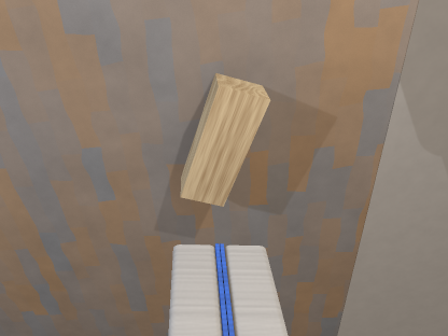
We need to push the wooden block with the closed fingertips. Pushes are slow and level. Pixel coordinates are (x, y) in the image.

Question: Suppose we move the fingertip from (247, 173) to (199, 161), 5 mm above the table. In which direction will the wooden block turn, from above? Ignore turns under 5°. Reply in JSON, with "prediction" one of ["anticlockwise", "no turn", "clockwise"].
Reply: {"prediction": "clockwise"}
